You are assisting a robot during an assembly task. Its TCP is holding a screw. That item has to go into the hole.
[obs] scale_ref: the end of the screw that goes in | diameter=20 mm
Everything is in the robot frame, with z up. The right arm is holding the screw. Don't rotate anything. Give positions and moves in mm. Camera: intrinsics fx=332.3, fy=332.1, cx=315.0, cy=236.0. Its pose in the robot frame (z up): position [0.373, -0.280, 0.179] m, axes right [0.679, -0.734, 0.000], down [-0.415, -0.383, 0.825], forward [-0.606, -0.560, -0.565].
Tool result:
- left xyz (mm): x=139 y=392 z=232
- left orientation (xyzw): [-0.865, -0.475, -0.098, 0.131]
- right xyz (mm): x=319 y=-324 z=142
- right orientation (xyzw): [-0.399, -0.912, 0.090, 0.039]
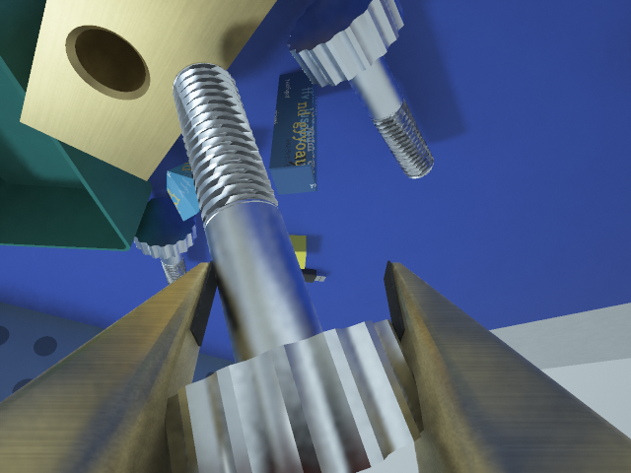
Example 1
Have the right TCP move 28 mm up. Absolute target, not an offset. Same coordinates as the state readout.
x=319 y=-324 z=170
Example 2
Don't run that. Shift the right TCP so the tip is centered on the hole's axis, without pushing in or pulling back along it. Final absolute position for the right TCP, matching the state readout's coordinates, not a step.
x=296 y=-298 z=142
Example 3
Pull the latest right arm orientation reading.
[-0.399, -0.912, 0.090, 0.039]
